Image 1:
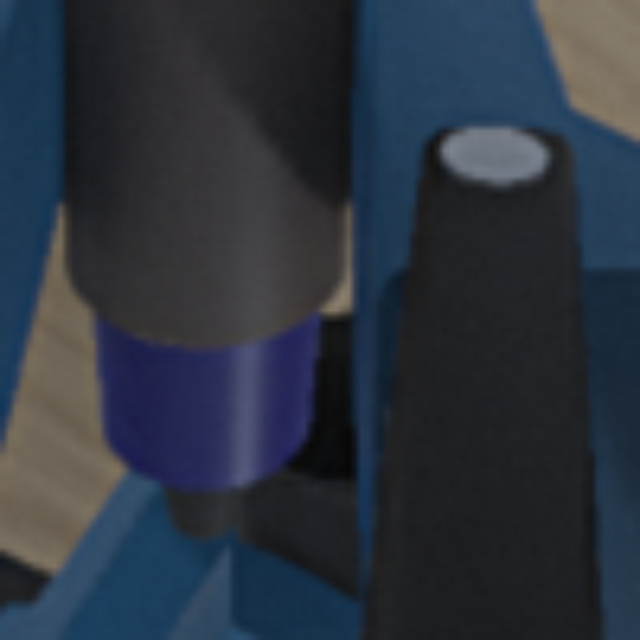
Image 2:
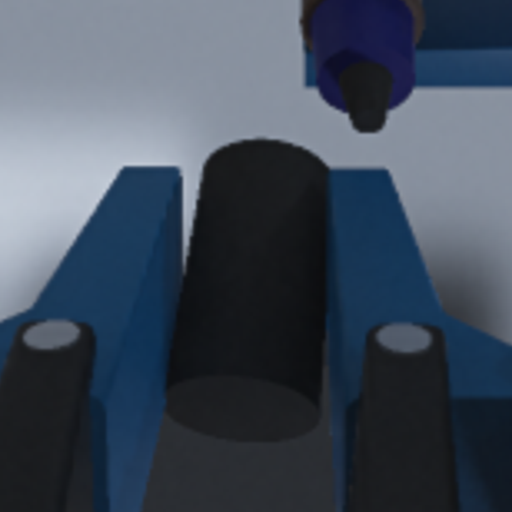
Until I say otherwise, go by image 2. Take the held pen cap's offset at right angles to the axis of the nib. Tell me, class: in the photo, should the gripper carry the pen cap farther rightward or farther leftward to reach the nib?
It should carry it farther rightward.
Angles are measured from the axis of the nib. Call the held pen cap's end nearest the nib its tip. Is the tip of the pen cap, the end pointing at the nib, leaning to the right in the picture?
Yes
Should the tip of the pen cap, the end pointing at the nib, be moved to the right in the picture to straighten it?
No
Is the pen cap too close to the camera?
No.
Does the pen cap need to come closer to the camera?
Yes.
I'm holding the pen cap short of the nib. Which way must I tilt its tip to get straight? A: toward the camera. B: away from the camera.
B
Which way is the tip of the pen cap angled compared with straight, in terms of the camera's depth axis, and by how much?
Toward the camera, 5°
